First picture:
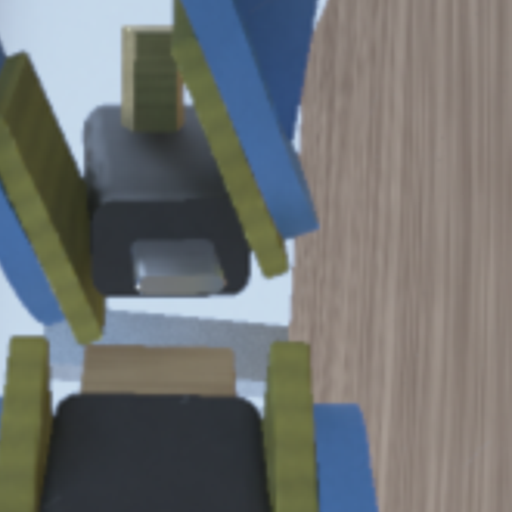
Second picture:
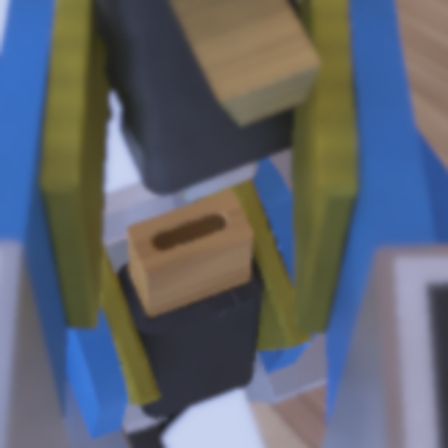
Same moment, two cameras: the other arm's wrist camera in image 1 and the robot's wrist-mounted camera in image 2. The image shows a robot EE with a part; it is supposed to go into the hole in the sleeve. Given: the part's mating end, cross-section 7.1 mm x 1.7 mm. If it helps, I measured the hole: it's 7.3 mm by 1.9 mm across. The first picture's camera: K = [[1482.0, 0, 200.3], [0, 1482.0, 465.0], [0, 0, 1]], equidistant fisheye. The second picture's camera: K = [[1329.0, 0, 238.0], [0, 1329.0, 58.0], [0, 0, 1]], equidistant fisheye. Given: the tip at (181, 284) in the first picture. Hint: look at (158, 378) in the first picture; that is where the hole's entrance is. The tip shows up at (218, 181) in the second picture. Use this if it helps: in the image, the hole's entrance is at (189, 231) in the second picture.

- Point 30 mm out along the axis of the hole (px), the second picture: (190, 37)
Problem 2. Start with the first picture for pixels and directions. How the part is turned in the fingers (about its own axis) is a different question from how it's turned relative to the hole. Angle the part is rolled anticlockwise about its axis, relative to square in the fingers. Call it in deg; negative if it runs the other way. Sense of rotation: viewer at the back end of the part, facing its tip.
+22
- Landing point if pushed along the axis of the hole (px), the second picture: (215, 246)
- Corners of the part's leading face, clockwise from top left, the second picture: (176, 188), (252, 159), (260, 174), (183, 204)
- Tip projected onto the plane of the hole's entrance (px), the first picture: (181, 349)
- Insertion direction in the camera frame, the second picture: [-0.03, 0.58, 0.81]
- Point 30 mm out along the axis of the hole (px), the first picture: (162, 230)
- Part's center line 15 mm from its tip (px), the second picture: (204, 80)
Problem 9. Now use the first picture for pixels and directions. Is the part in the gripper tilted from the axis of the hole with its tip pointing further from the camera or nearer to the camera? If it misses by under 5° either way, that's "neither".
neither
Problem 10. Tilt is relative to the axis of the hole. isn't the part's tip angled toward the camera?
yes
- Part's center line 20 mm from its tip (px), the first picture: (162, 206)
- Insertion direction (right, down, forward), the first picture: [0.01, 0.50, -0.86]
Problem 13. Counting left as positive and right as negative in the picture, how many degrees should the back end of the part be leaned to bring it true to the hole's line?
-5°
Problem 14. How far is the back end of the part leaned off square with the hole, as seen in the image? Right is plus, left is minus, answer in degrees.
-5°
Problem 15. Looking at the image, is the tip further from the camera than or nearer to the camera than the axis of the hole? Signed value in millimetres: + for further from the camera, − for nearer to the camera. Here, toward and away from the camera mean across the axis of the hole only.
-2.4
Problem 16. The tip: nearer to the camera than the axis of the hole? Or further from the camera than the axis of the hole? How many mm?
2.4 mm nearer
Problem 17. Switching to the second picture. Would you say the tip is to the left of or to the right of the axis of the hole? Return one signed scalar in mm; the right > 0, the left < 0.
+2.4
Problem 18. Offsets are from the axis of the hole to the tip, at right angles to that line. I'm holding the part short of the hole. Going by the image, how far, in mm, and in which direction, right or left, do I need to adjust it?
2.4 mm, left
